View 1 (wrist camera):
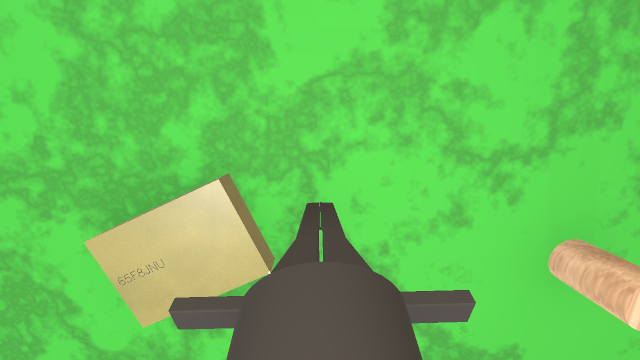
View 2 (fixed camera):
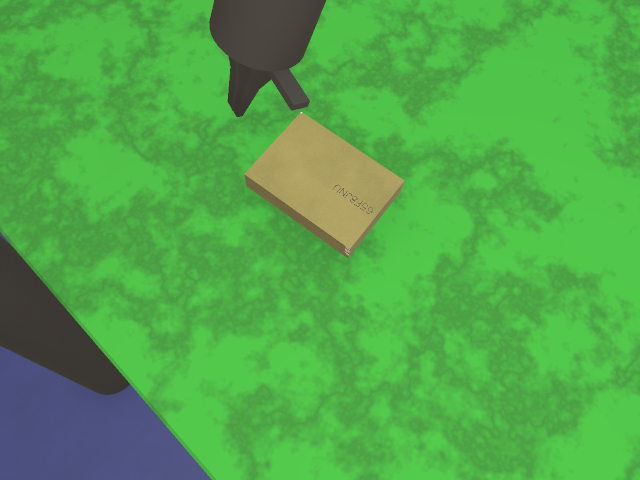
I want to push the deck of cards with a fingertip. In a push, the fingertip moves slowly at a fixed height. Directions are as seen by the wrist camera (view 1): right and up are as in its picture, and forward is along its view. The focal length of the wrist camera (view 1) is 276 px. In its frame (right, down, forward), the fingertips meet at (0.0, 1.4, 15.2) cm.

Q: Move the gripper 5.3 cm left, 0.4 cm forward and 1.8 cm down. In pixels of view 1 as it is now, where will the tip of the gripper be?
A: (225, 236)

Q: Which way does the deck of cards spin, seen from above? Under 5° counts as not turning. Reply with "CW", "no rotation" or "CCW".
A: no rotation

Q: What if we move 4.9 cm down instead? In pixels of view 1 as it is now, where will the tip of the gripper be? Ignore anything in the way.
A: (319, 294)

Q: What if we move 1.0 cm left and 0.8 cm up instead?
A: (302, 191)

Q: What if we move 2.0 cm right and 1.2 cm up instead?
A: (355, 184)

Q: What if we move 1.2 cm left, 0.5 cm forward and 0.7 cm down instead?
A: (298, 216)

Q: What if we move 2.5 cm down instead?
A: (319, 249)
